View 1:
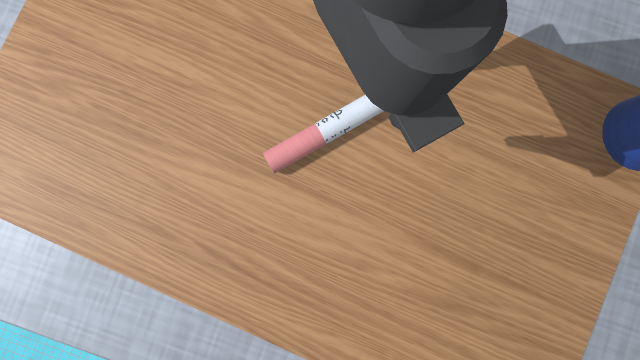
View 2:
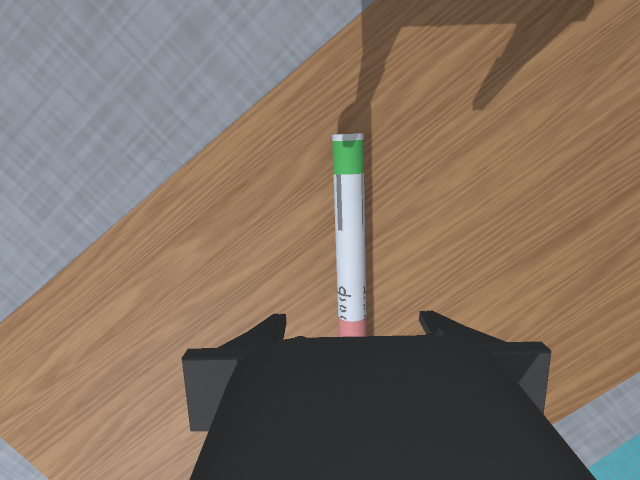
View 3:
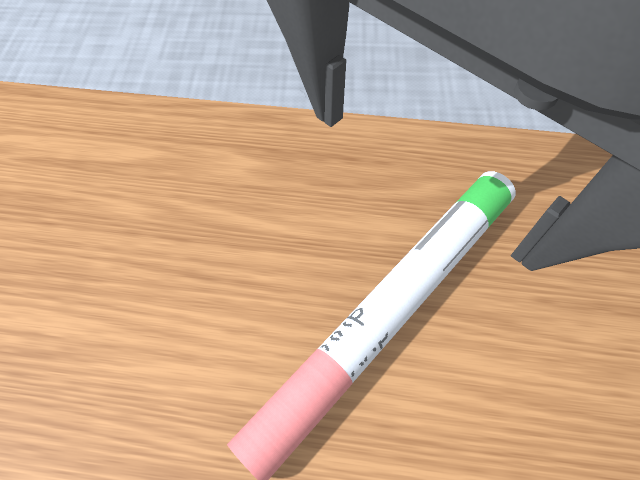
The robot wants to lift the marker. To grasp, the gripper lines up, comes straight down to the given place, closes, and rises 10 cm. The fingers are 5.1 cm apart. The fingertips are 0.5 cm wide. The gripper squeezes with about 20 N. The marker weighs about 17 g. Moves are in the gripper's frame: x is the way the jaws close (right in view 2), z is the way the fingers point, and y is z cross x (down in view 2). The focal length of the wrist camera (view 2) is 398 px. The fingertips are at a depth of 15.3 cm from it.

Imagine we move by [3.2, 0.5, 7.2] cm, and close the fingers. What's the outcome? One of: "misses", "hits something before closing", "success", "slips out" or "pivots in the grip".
hits something before closing

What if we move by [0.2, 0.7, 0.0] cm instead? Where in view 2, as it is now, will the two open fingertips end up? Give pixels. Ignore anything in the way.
[292, 335] and [423, 332]

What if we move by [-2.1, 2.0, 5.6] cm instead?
[258, 309] and [353, 307]

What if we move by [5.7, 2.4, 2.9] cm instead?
[415, 337] and [525, 335]

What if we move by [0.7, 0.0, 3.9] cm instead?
[308, 283] and [414, 281]

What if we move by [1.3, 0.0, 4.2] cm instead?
[320, 281] and [424, 278]

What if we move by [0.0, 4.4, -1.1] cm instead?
[289, 436] and [421, 434]

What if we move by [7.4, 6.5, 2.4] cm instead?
[449, 419] and [556, 417]
